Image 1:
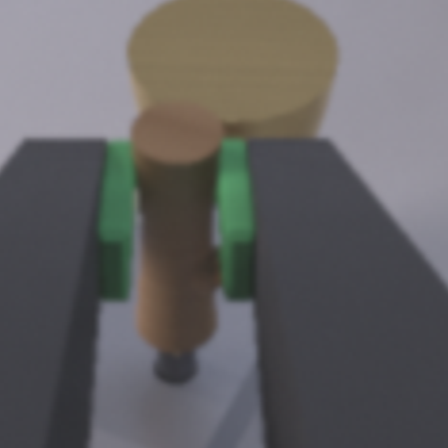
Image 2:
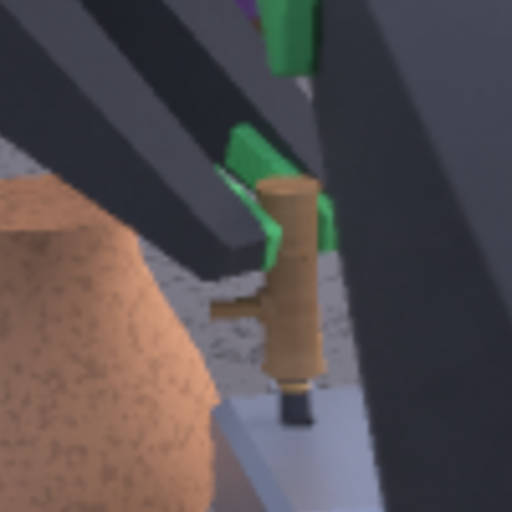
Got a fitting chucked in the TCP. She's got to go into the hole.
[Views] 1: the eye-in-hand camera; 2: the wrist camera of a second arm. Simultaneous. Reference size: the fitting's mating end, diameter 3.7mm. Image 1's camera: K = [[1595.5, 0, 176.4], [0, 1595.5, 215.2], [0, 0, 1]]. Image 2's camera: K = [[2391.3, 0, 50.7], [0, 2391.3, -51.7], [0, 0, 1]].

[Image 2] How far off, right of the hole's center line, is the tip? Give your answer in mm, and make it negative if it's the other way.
-0.2
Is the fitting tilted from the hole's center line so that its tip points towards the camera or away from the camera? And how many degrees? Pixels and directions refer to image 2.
0°
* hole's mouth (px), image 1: (176, 366)
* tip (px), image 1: (176, 364)
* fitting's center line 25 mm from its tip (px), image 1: (176, 154)
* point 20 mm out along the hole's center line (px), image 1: (175, 203)
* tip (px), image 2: (295, 417)
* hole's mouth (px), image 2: (297, 421)
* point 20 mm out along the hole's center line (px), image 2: (291, 252)
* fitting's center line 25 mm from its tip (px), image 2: (287, 204)
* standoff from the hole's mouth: 0.5 mm
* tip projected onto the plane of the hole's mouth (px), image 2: (295, 421)
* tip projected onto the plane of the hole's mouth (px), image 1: (176, 368)
